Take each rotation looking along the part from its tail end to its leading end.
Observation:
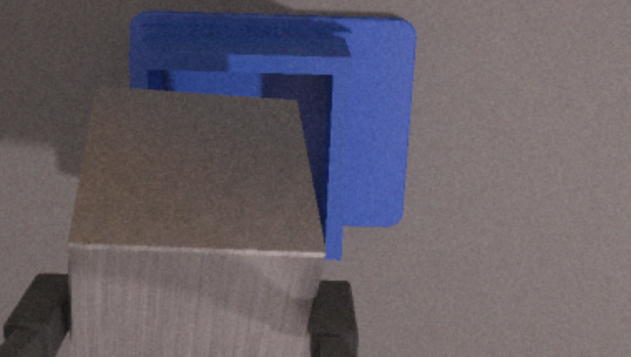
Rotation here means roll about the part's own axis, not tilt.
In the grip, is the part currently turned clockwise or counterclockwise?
Clockwise
